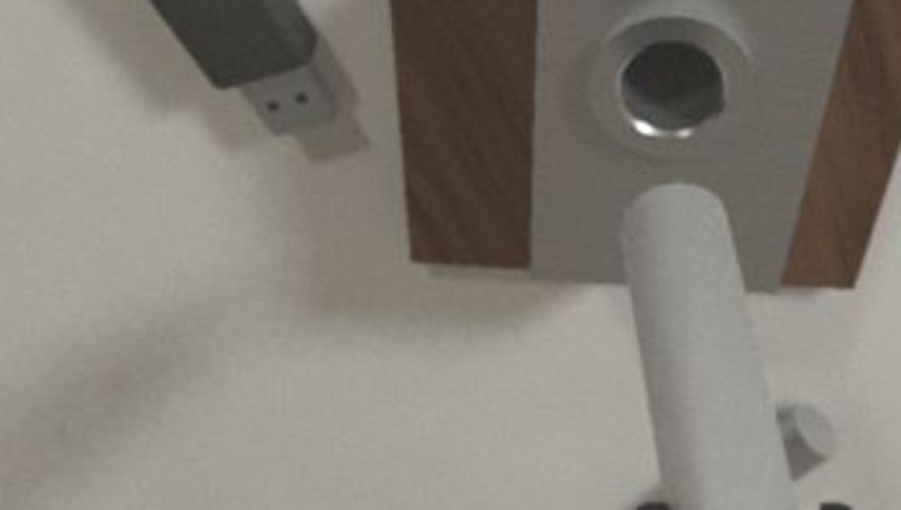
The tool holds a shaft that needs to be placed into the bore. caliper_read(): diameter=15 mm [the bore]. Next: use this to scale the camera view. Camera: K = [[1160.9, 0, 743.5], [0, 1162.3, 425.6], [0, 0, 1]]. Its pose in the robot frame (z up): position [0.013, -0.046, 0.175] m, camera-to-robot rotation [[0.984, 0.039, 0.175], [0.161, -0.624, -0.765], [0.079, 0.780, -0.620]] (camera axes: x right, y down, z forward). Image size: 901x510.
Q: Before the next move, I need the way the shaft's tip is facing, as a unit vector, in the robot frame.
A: [-0.10, 0.02, -0.99]
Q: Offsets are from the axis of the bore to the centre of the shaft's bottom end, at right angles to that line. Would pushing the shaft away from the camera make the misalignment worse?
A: Yes
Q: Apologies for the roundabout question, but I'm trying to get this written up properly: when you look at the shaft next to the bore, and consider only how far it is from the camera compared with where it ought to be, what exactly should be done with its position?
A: Move it closer to the camera
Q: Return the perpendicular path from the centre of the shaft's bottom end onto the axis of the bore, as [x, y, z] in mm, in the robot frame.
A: [0.2, 5.6, 0.0]
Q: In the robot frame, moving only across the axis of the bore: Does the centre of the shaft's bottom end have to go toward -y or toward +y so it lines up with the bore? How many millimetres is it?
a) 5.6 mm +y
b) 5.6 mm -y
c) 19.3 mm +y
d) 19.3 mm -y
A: a
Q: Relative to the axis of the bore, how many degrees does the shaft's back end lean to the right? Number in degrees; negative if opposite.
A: 6
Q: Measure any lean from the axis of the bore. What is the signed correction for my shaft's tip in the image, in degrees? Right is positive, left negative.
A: 6°
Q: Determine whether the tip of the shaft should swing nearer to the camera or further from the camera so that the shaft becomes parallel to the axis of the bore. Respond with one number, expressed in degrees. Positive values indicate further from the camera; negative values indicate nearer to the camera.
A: 2
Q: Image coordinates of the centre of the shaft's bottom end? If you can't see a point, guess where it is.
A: (673, 225)
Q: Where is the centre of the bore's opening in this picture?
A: (672, 90)
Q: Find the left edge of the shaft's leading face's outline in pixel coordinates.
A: (619, 232)
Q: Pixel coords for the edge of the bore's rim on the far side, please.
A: (674, 133)
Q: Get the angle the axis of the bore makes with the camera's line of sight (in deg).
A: 35
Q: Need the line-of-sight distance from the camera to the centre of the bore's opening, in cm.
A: 17.3 cm
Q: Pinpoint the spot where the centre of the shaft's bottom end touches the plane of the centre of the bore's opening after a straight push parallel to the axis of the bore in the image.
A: (666, 123)
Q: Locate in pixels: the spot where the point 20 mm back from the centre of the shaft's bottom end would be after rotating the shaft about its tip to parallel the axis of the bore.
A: (679, 334)
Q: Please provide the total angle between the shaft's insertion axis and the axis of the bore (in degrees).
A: 6
